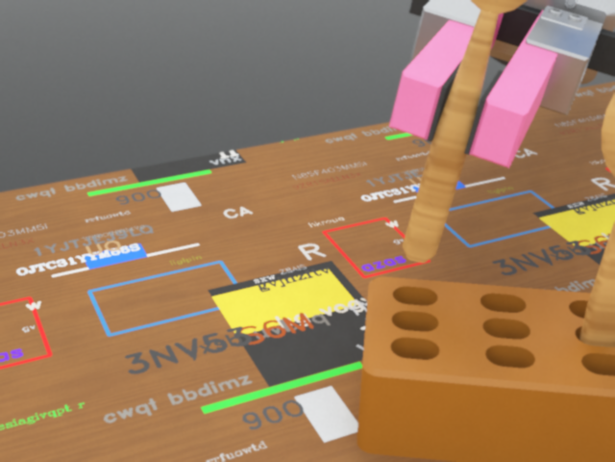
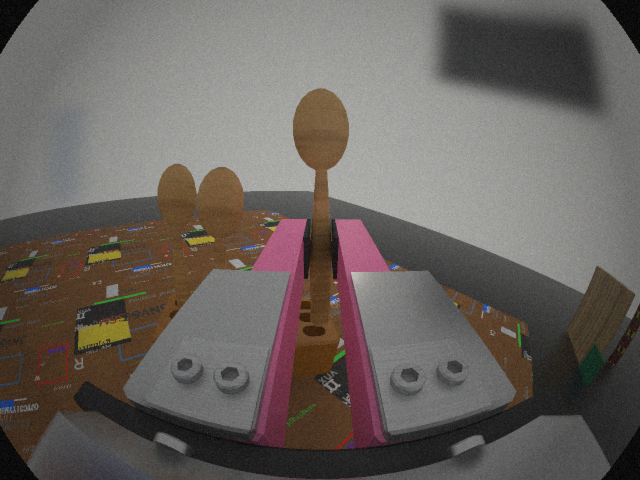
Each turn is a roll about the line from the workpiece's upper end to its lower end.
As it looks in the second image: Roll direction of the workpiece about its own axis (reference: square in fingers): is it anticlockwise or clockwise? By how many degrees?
13 degrees anticlockwise

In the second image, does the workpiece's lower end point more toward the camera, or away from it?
Away

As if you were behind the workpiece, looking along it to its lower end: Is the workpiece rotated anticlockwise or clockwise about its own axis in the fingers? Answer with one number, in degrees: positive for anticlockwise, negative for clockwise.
13

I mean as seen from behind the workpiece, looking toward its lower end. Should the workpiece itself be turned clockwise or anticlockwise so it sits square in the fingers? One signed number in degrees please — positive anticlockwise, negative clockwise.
-13
